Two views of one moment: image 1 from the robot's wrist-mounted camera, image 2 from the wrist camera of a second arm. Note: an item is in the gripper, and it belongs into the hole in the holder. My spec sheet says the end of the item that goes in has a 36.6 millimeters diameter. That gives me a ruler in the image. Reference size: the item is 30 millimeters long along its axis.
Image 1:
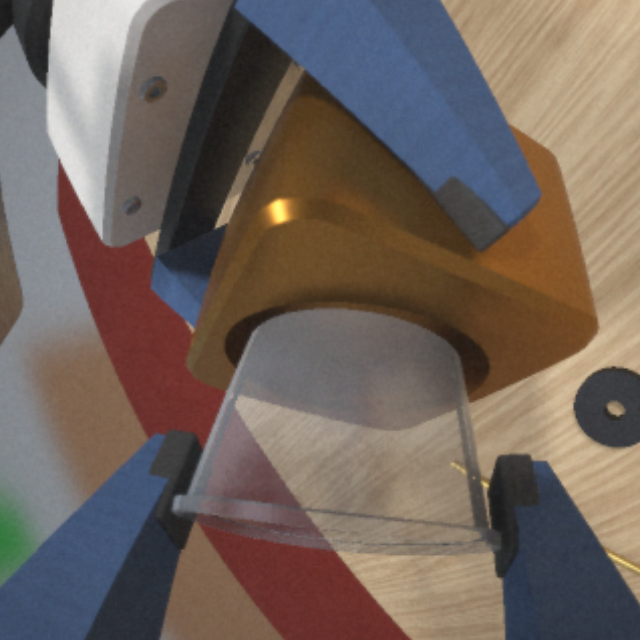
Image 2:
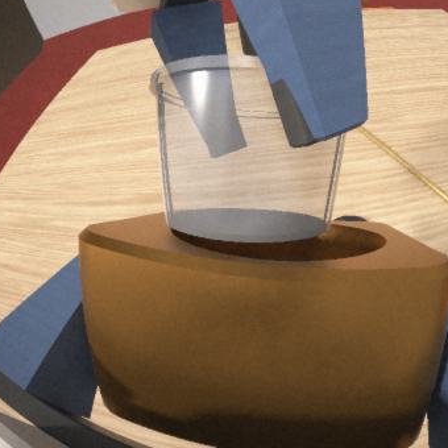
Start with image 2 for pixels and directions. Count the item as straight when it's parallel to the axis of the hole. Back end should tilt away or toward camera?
away
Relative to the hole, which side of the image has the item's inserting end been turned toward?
Right
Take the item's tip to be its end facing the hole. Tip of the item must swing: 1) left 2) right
1
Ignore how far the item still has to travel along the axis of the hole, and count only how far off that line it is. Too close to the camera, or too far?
Too close.
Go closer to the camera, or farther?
Farther.
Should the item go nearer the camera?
No
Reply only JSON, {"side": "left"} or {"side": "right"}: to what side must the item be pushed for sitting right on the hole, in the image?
{"side": "right"}
